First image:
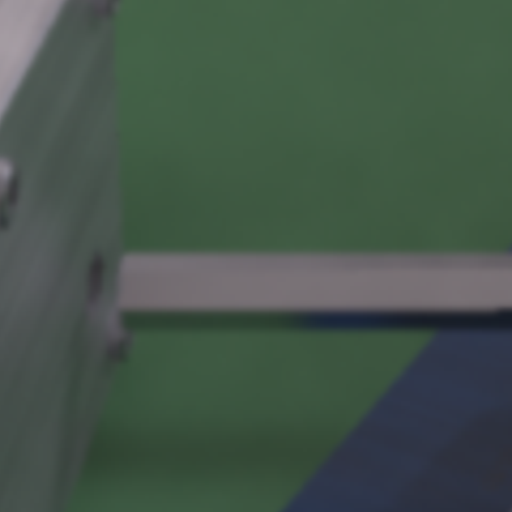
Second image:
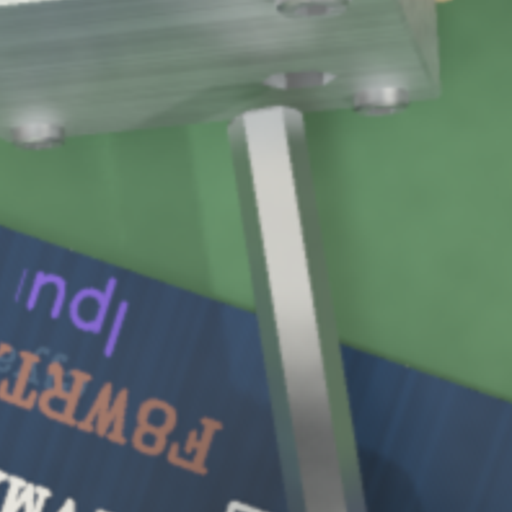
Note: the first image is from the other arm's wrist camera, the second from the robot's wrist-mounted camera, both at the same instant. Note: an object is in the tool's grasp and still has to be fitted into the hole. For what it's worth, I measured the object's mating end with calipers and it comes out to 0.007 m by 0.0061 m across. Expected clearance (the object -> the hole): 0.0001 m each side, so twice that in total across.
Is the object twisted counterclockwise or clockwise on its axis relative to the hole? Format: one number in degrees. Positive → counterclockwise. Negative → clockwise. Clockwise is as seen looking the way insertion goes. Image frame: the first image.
-9

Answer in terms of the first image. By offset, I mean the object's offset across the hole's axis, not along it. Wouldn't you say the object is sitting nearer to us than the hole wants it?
Yes

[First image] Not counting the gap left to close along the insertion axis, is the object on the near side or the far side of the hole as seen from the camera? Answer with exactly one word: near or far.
near

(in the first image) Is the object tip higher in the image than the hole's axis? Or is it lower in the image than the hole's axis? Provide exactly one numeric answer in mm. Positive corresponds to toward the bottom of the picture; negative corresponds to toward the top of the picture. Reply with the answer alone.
0.4

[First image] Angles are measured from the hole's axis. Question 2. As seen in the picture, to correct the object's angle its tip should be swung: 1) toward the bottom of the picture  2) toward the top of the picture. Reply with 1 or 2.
2

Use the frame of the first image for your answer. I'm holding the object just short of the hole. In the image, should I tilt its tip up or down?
Up

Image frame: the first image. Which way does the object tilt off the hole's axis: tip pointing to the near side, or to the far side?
near side

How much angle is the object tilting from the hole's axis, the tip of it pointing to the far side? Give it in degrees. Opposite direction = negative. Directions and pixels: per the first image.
-5

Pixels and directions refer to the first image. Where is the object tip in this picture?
[120, 292]

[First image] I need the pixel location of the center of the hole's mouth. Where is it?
[94, 286]

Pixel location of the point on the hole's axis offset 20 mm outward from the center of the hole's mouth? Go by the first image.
[299, 299]

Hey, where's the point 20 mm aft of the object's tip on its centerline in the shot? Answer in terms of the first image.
[331, 291]

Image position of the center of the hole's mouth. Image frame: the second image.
[298, 79]

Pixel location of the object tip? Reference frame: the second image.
[263, 115]

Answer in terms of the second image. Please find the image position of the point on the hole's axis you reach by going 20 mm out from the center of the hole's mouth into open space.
[310, 294]

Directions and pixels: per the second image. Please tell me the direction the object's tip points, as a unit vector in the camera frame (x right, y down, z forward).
[-0.16, -0.99, 0.04]

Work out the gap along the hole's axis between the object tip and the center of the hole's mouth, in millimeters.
3.3

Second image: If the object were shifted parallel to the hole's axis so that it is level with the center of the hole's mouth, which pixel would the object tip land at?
[261, 79]

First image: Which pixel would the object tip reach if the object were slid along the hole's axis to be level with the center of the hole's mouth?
[86, 290]

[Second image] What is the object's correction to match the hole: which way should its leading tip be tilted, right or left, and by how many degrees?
Right, 6 degrees
